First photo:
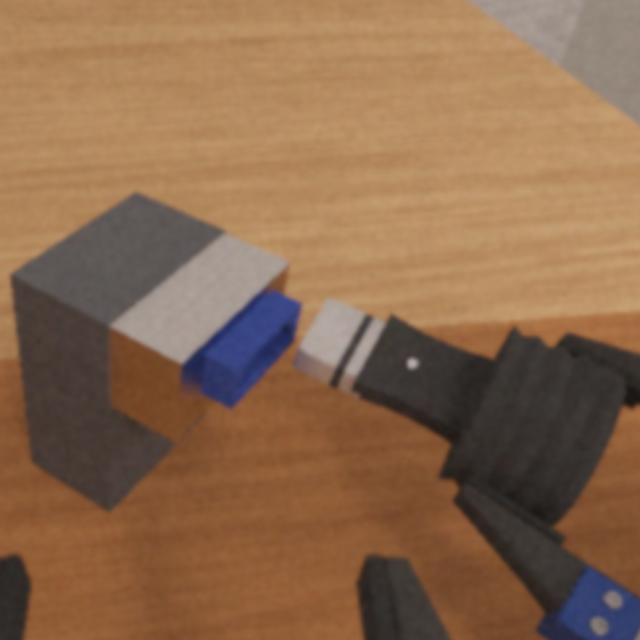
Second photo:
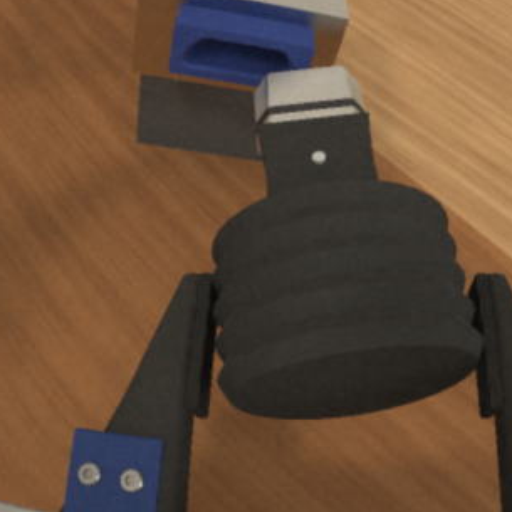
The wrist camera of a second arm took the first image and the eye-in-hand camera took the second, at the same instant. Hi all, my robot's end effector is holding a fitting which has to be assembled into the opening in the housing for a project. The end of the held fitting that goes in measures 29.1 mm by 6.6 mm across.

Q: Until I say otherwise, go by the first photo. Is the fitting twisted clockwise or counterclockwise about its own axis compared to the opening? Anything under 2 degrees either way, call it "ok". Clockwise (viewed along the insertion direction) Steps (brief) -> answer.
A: Across its tip, its midline runs from [293, 359] to [330, 296]
Matched to the opening, that would run from [295, 351] to [328, 304]
So it's rolled about 17° counterclockwise
Final answer: Counterclockwise
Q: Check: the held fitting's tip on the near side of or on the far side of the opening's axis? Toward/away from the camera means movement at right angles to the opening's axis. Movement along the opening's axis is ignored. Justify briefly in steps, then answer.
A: The first photo: tip at [312, 327], opening at [267, 354]
The second photo: tip at [305, 77], opening at [240, 60]
Let g be the gap along the axis, d the offset away from the first photo's camera, and s the offset downward in the first photo
s ≈ -13.6 mm
In the first photo it looks 8.8 mm out along the axis: 0.95 g + 0.3 d + 0.01 s = 8.8
In the second photo it looks 18.2 mm across the axis (right is positive): 0.68 d - 0.74 s = 18.2
Solving: g = 5.6 mm, d = 12.0 mm
Final answer: Far side
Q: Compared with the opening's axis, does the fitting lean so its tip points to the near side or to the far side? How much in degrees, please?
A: 7 degrees to the near side
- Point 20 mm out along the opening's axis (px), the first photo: [325, 383]
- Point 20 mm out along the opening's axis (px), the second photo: [235, 106]
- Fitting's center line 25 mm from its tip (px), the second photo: [316, 146]
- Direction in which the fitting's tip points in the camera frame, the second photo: [-0.15, -0.75, 0.65]
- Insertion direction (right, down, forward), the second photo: [-0.08, -0.68, 0.73]
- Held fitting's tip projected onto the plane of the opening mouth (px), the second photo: [304, 66]
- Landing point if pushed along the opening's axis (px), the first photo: [297, 320]
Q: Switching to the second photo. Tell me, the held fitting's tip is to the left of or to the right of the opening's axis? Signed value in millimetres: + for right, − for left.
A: +18.2
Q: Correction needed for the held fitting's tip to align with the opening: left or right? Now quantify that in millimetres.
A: 18.2 mm left
